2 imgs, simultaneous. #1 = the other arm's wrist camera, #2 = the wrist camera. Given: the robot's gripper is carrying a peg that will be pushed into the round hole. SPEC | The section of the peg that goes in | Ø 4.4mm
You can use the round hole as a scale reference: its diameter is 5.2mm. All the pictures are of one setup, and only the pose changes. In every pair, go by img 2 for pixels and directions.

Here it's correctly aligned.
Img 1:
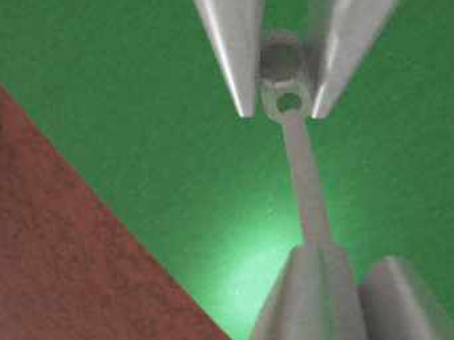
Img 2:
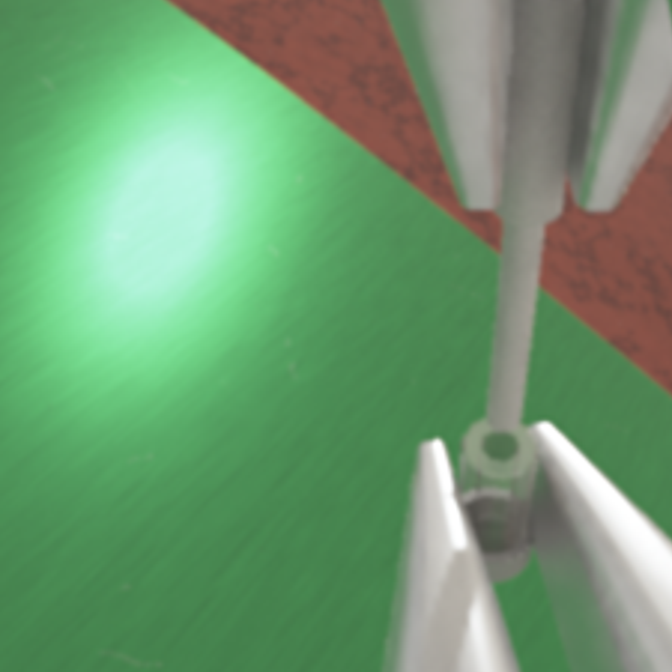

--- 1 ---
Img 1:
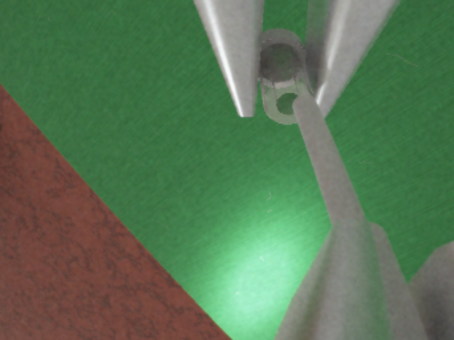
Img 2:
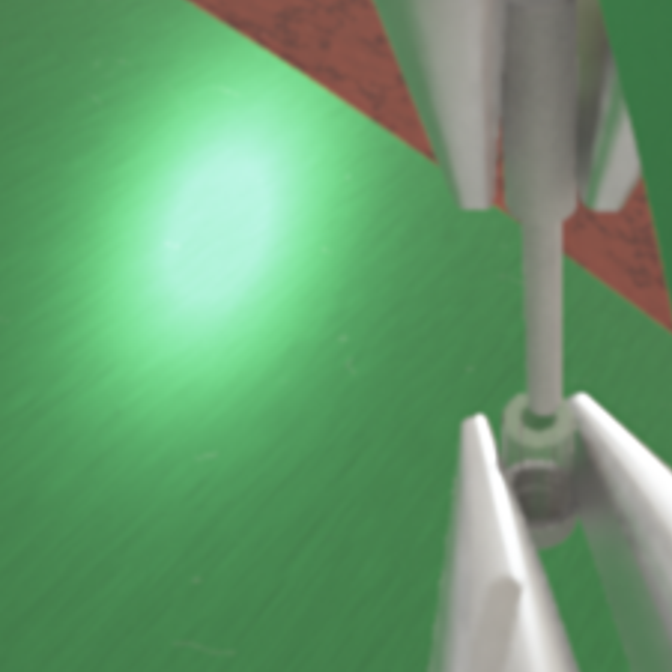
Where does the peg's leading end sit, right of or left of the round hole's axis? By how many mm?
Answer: 1 mm right
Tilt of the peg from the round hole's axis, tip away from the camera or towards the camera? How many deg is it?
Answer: 4° away

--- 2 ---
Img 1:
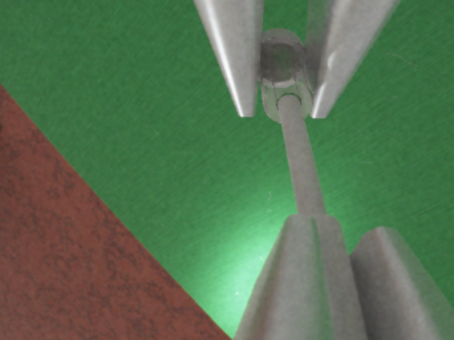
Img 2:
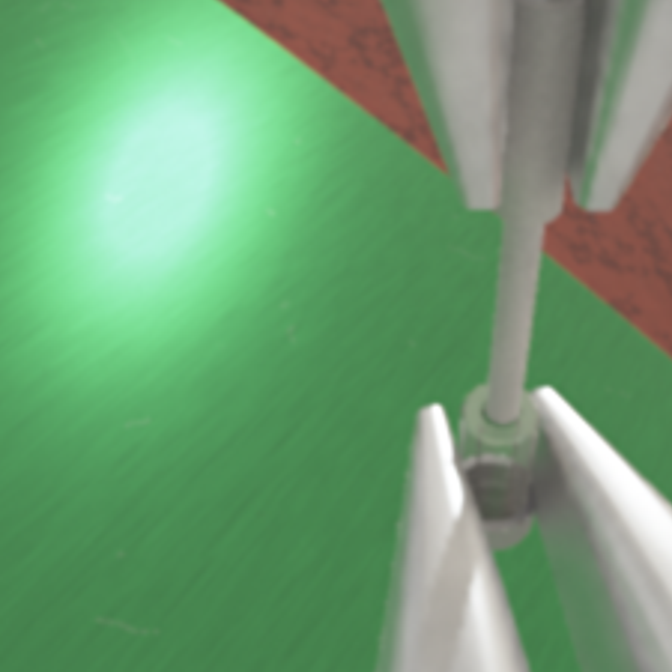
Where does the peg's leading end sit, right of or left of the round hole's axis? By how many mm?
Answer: 0 mm
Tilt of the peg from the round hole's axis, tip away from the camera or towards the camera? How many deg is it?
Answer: 0°

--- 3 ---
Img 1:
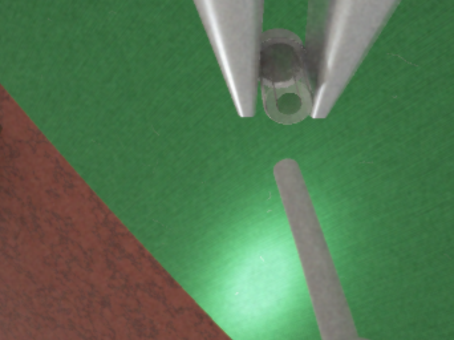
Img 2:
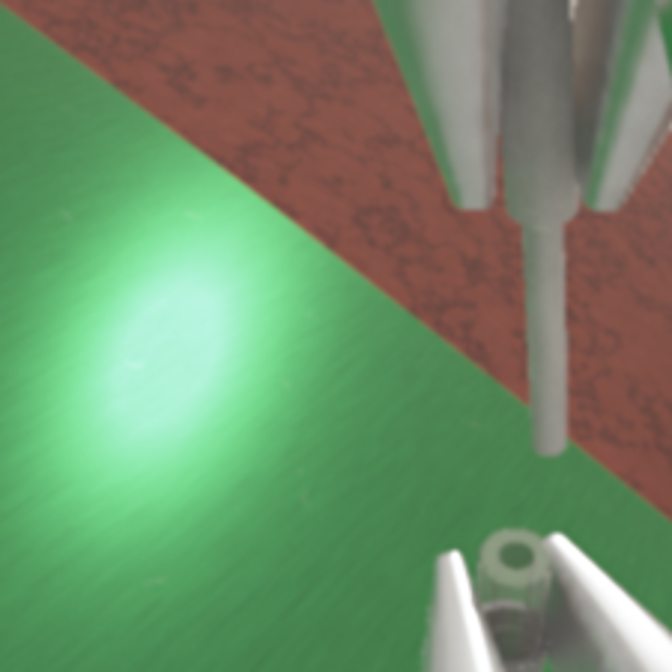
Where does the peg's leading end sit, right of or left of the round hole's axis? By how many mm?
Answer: 3 mm right
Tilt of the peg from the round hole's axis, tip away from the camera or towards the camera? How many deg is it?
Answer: 2° away
